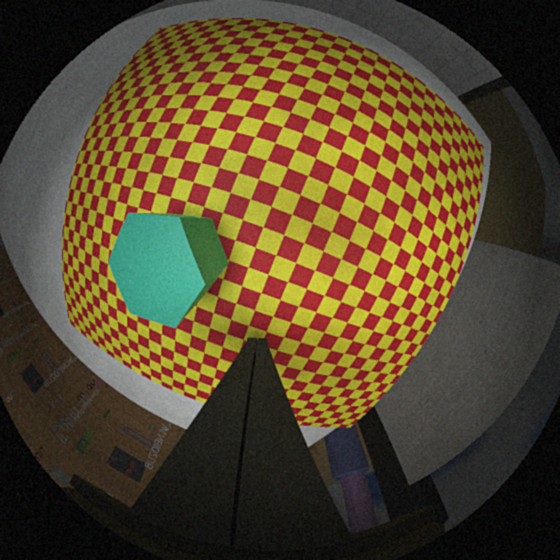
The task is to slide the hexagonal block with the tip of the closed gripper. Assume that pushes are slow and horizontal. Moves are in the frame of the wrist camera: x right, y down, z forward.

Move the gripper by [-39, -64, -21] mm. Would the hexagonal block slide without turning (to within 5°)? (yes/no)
no

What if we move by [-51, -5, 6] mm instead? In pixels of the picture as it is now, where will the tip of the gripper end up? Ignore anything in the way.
[190, 331]

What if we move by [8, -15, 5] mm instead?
[269, 322]

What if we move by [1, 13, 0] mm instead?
[259, 363]
